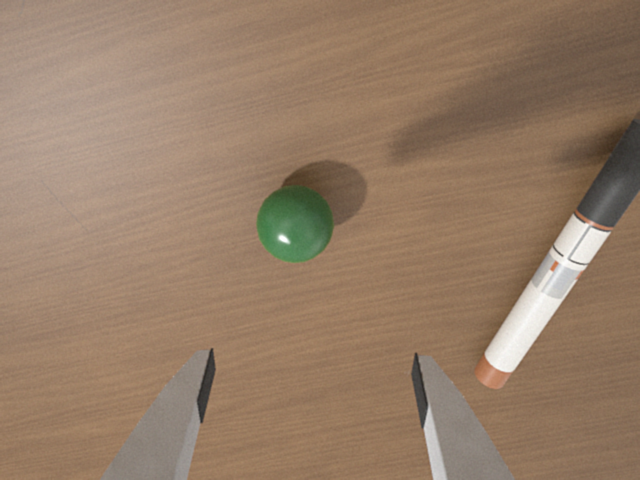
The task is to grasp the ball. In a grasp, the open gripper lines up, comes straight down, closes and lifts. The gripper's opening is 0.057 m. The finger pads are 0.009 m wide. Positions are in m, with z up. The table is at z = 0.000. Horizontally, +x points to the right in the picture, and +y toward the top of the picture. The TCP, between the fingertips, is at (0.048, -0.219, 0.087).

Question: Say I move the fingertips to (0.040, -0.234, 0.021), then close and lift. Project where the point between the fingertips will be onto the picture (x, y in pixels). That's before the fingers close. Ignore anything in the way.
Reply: (299, 268)

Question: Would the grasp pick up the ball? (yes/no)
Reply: no

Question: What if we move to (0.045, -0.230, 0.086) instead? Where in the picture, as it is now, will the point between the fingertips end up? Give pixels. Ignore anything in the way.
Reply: (306, 383)

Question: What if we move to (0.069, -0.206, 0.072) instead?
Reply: (386, 289)

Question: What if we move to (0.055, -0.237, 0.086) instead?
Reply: (338, 397)

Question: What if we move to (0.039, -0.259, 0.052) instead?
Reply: (293, 366)

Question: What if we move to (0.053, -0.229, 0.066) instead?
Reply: (331, 333)

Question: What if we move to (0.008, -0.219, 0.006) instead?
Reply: (224, 219)

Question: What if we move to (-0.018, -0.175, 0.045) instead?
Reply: (104, 159)

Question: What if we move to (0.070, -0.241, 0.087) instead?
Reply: (385, 410)
